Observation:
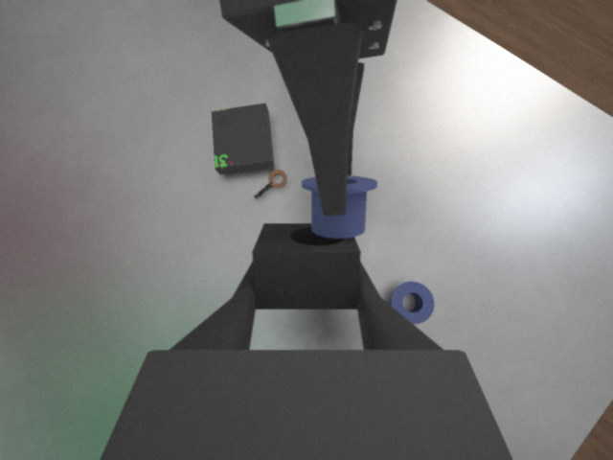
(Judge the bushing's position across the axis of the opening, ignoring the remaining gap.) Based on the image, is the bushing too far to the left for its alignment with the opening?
No
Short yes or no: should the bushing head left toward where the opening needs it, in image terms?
Yes
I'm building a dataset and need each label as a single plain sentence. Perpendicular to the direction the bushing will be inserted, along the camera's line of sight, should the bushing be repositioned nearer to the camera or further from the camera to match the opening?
It should be repositioned nearer to the camera.
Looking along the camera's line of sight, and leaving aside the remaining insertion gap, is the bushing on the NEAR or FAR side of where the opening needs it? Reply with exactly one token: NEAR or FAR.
FAR
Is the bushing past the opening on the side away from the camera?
Yes
